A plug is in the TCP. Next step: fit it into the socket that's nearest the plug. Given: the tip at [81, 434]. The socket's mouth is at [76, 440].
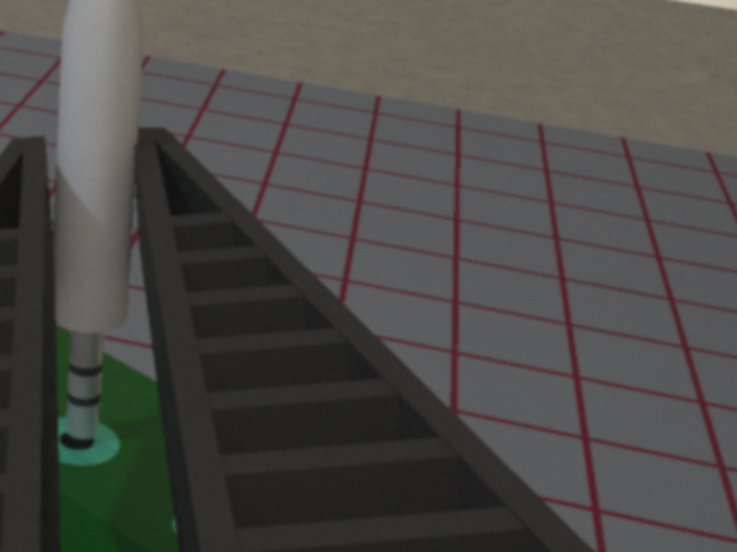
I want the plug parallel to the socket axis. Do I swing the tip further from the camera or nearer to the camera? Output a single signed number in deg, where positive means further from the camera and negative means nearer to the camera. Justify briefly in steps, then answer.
If it were straight, the plug would be seen about 59° from end-on
It's seen about 59° from end-on
Its upper end leans 59 - 59 = 0°
=> 0
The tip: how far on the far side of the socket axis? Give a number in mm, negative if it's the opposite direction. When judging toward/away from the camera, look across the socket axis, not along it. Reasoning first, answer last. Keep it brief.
Tip at [81, 434], socket at [76, 440]
Gap along the axis ≈ 0.2 mm
Pushed straight in, it lands at [81, 435]
Its miss has a component of 5.4 px further from the camera
Scale that way ≈ 5.08 px/mm
Offset = 5.4 / 5.08 = 1.1 mm
=> 1.1
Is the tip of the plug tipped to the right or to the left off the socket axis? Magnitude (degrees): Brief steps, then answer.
Tip at [81, 434]
30 mm back along its center line: [95, 171]
If it were straight, that would be at [111, 172]
The difference has a component of 16.2 px to the left
At about 9.68 px/mm, that's 16.2 / 9.68 = 1.7 mm
Its upper end leans asin(1.7 / 30) = 3° that way, so its tip points to the right
=> right, 3°
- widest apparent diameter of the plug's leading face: 23 px
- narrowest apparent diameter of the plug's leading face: 12 px
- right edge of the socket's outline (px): [94, 443]
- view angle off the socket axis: 59°
